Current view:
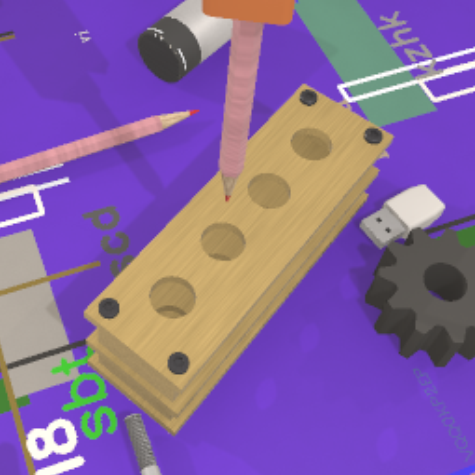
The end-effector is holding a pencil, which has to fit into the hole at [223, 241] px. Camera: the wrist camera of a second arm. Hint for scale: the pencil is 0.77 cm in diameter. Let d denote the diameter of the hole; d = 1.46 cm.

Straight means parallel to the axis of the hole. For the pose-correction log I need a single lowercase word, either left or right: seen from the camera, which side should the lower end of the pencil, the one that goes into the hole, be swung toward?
left
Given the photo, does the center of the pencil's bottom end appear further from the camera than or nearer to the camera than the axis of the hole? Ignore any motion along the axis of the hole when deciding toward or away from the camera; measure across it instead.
further
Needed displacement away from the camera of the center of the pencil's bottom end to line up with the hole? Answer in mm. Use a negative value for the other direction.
-11.5
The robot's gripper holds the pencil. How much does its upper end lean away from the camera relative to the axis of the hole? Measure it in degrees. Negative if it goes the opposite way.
0.0
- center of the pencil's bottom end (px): (227, 201)
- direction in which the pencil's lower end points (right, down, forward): [0.03, 0.60, 0.80]
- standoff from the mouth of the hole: 6.5 mm
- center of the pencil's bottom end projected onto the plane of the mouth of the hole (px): (225, 211)
